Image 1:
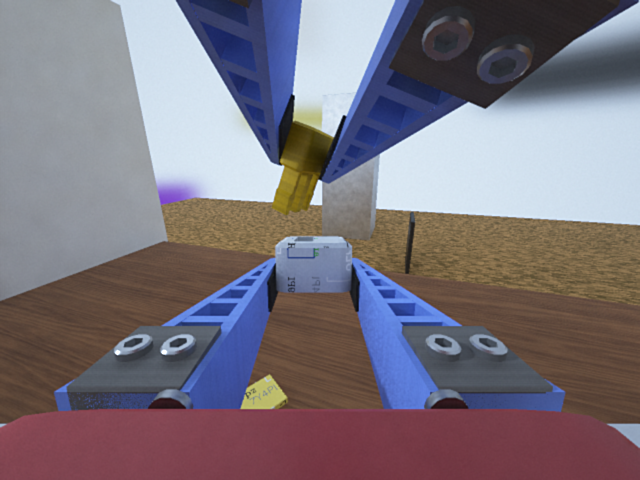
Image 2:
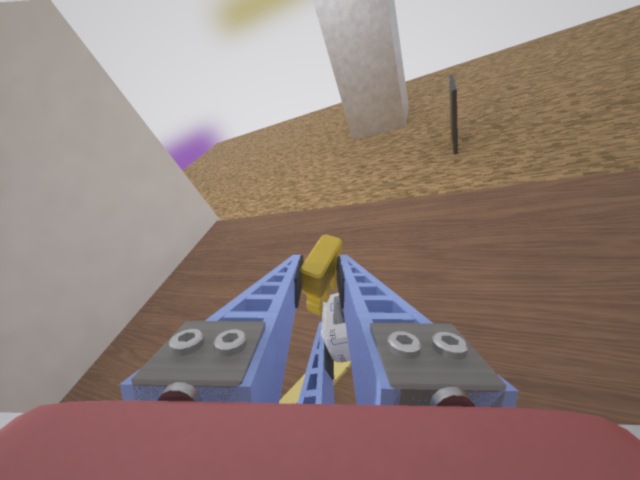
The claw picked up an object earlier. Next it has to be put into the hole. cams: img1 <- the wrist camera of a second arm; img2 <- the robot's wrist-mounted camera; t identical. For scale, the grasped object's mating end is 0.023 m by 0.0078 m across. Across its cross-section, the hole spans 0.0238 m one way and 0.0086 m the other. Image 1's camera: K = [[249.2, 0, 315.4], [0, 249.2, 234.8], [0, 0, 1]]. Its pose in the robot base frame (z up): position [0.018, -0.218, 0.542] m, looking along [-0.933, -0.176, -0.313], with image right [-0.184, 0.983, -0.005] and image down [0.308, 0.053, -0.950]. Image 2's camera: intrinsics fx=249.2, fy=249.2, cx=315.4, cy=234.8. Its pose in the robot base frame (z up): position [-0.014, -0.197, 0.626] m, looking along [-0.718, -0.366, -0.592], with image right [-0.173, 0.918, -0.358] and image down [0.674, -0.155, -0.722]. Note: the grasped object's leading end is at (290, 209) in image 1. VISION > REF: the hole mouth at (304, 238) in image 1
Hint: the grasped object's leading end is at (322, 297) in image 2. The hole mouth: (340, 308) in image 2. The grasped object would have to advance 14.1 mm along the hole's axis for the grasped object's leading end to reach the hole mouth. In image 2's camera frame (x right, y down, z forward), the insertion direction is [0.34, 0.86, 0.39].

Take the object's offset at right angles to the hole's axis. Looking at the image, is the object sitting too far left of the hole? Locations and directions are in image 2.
Yes
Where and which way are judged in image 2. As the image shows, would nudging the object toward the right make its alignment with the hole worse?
No
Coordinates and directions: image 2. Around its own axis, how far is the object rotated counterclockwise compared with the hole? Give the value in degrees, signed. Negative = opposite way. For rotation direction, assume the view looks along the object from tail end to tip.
-23
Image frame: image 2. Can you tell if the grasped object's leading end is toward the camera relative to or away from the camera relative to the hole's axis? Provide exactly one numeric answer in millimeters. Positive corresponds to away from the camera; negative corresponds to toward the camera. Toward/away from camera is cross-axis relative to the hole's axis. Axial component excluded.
-2.7
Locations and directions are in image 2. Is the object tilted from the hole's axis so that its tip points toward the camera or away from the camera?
Away
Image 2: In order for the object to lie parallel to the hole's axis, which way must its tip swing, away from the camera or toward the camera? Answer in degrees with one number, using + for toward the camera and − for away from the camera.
22
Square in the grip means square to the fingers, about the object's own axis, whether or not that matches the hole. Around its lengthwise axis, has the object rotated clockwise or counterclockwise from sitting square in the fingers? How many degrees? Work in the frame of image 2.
Clockwise, 24°
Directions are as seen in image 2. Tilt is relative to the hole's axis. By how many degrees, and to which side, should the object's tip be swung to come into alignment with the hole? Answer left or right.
14 degrees, right
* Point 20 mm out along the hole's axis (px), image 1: (304, 197)
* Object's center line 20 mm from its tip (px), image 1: (304, 166)
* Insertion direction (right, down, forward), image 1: [0.00, 1.00, 0.07]
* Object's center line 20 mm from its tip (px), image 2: (322, 274)
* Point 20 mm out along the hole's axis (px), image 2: (329, 281)
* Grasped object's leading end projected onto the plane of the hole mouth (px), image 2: (330, 316)
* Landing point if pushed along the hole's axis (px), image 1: (290, 239)
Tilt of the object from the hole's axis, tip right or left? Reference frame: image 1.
Left
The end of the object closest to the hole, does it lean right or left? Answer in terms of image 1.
It leans left.
